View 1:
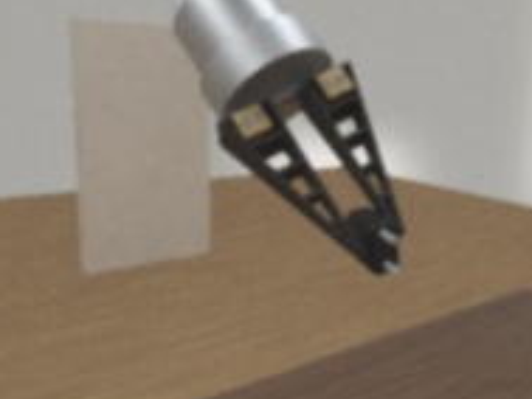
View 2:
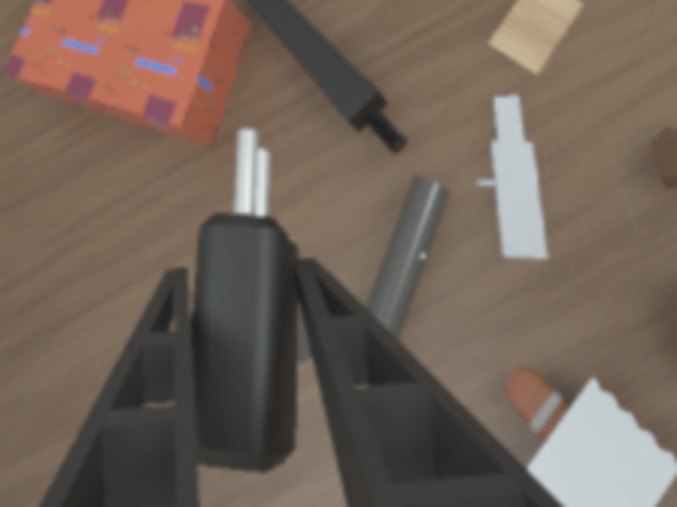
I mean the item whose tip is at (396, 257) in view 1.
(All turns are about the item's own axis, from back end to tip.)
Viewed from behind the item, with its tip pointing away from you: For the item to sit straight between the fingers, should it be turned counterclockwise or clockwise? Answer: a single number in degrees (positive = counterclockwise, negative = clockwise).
-13
